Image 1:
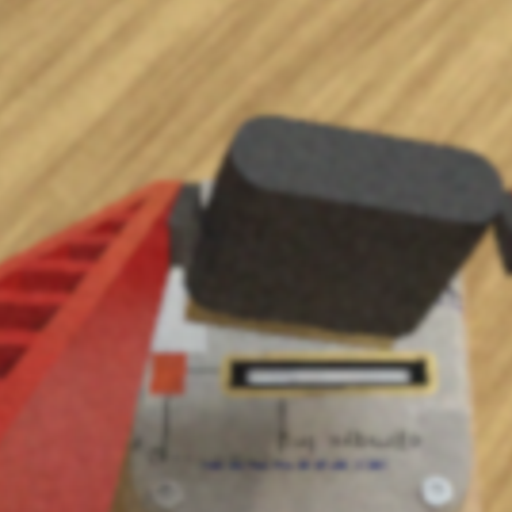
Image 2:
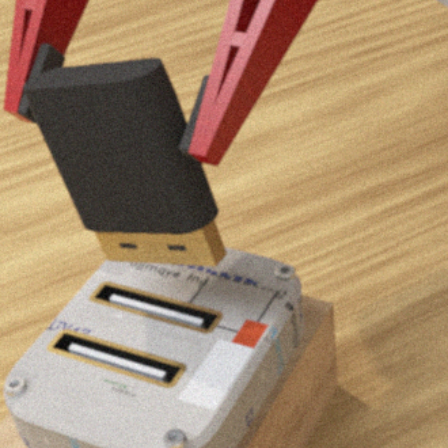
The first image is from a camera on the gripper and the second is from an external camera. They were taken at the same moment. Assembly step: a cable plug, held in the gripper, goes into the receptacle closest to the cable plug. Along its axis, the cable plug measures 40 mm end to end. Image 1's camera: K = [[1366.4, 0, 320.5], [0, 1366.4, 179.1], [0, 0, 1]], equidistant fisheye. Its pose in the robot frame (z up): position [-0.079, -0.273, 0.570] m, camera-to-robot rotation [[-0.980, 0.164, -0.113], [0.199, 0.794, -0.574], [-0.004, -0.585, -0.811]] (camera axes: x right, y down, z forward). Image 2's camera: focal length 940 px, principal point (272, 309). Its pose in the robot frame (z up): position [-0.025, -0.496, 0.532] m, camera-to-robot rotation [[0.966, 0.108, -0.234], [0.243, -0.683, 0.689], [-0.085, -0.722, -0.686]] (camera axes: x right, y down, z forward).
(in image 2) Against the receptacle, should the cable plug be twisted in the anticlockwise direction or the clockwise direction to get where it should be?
anticlockwise
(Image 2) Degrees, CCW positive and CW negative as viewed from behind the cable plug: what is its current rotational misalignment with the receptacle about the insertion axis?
-2.0°
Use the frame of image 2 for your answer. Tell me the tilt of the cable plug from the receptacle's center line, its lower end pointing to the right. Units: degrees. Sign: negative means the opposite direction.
8.9
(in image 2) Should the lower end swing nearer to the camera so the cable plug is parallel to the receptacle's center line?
No
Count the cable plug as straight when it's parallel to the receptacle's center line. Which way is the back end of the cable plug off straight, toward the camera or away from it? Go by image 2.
Away from the camera, by 12.1°.
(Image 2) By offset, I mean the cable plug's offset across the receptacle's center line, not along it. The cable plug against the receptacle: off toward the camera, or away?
toward the camera
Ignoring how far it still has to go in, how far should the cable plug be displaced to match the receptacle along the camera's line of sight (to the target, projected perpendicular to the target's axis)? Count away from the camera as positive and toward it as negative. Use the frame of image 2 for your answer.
+3.2 mm
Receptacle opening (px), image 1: (328, 374)
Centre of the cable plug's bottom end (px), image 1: (288, 323)
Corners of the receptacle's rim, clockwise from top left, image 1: (228, 359), (428, 358), (429, 387), (228, 389)
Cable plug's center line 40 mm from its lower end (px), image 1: (371, 168)
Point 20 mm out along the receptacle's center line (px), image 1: (328, 303)
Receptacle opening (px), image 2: (155, 306)
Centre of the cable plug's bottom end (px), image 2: (165, 258)
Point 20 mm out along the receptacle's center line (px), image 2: (138, 234)
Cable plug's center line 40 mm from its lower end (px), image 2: (90, 74)
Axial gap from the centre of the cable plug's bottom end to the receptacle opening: 15.1 mm
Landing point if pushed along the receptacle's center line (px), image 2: (177, 311)
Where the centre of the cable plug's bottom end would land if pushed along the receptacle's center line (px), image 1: (291, 375)
